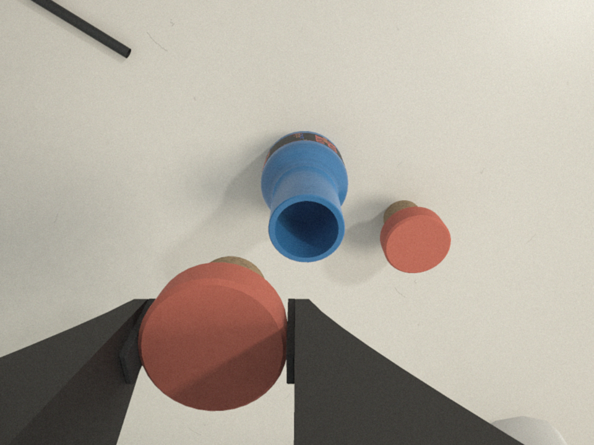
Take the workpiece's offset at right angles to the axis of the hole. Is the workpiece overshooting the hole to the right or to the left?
left
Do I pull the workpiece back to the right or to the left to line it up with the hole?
right
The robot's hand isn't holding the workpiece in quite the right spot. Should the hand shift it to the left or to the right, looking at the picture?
It should shift it to the right.
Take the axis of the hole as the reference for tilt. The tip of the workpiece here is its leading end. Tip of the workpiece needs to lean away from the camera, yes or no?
No
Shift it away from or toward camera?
Toward
